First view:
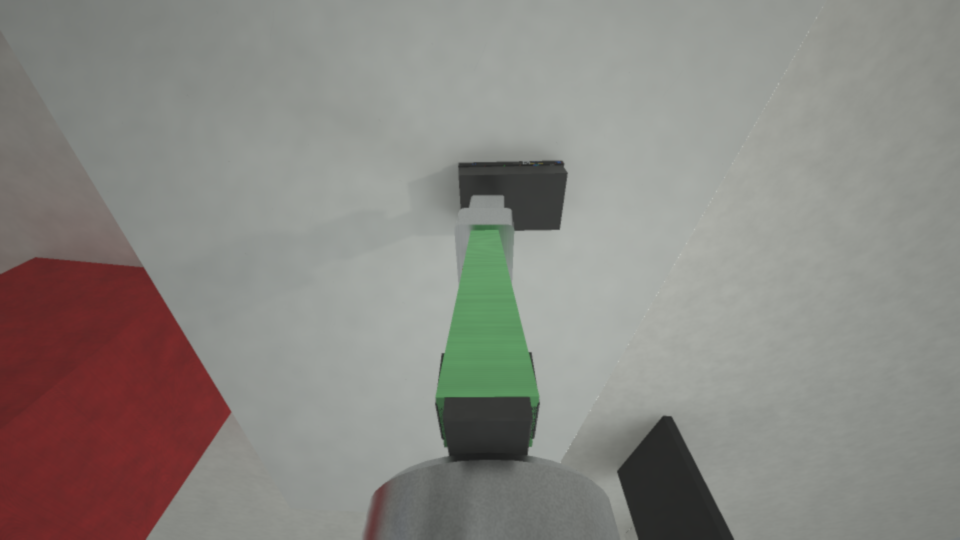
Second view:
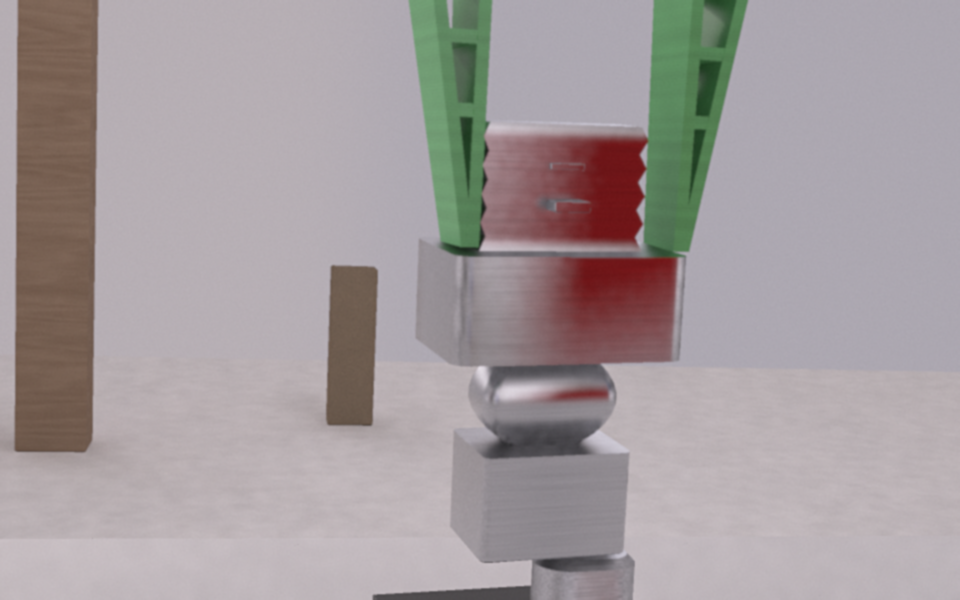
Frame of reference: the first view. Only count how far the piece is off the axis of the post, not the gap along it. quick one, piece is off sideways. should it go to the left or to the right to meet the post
to the left

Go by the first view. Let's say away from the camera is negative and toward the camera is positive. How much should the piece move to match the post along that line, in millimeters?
-10.7 mm

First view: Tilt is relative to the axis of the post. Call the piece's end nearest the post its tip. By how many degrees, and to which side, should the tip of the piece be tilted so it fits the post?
3° to the left

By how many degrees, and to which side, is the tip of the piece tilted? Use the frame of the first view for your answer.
3° to the right
